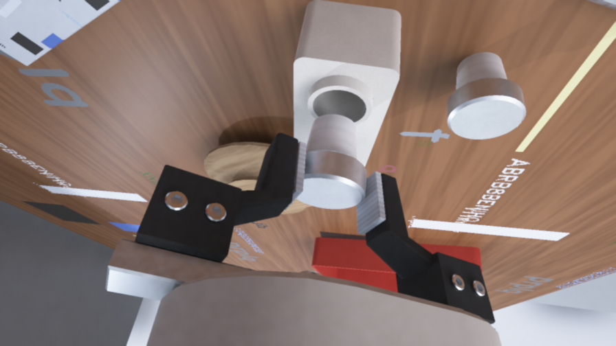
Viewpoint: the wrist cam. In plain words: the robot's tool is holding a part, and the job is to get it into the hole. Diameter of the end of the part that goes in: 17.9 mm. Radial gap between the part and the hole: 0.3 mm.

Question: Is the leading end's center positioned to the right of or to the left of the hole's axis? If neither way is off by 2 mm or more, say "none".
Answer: none

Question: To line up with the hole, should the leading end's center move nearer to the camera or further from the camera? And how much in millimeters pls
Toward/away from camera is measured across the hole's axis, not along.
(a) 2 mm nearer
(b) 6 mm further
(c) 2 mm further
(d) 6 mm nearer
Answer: d

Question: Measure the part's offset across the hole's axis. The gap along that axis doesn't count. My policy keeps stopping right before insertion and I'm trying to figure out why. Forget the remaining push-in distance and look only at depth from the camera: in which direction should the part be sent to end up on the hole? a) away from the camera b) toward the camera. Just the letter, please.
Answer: b
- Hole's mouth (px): [339, 108]
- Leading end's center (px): [334, 128]
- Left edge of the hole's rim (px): [312, 105]
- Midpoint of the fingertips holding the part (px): [332, 166]
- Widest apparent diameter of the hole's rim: 54 px
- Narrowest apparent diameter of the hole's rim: 34 px
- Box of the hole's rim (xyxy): [312, 89, 366, 124]
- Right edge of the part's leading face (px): [356, 130]
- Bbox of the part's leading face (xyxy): [312, 114, 356, 140]
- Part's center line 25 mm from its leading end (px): [325, 191]
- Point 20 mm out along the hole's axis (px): [332, 157]
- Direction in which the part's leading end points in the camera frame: [0.15, -0.88, 0.46]
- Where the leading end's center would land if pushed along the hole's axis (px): [335, 118]
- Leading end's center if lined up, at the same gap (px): [337, 118]
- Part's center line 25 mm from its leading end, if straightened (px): [325, 191]
